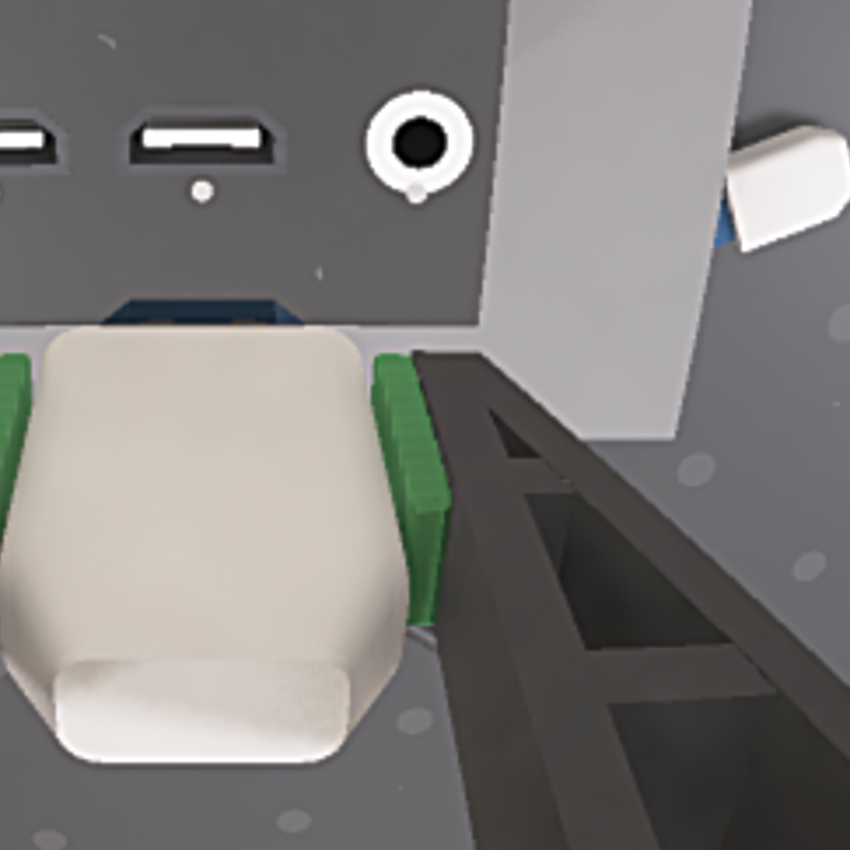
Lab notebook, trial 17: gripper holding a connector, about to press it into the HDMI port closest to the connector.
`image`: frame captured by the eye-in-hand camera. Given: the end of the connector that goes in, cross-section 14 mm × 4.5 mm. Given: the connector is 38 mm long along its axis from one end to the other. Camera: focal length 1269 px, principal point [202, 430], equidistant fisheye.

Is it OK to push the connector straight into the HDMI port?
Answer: Yes. It's lined up and straight, so guide it straight in.
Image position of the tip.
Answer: [202, 326]
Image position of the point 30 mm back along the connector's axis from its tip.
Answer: [202, 605]
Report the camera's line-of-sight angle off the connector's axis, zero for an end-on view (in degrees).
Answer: 27 degrees
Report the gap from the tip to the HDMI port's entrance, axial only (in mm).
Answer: 40.2 mm
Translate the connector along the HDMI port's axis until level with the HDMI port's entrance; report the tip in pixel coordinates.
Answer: [202, 140]
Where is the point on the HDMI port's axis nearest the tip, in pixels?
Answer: [202, 326]
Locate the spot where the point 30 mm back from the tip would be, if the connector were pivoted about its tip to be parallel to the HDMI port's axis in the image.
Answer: [202, 605]
